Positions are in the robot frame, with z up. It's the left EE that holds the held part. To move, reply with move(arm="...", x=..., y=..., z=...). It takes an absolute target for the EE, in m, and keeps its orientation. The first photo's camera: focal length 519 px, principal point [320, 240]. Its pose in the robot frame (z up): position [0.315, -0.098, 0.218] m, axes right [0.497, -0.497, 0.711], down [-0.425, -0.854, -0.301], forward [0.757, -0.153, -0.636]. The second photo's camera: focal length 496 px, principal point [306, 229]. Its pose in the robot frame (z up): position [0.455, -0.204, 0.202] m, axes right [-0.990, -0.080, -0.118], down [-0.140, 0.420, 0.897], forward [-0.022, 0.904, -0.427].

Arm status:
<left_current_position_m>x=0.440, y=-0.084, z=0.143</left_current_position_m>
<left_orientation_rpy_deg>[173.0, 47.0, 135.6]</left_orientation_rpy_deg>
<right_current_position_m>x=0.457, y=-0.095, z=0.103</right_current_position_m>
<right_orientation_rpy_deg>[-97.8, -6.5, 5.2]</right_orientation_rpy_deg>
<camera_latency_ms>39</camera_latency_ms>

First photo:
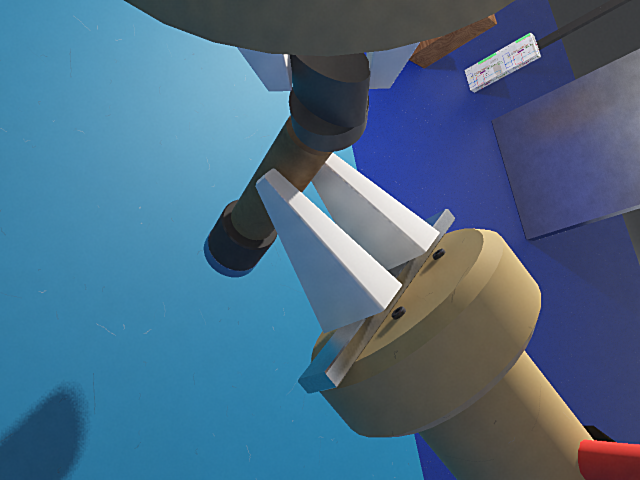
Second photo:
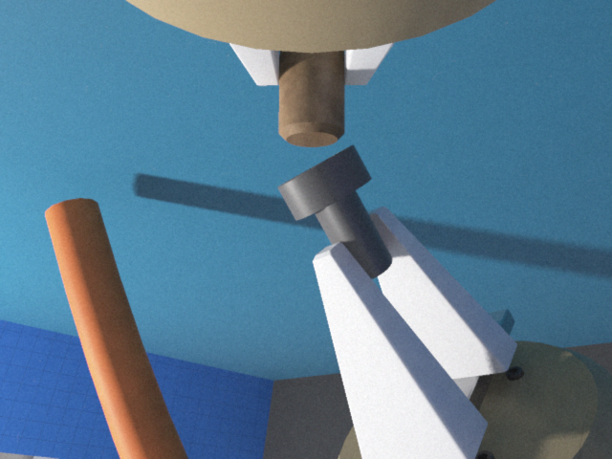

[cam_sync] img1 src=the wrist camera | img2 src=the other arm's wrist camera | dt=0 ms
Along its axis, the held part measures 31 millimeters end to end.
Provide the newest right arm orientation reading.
[-97.8, -6.5, 5.2]
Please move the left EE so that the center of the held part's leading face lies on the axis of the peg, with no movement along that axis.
move(arm="left", x=0.441, y=-0.082, z=0.142)
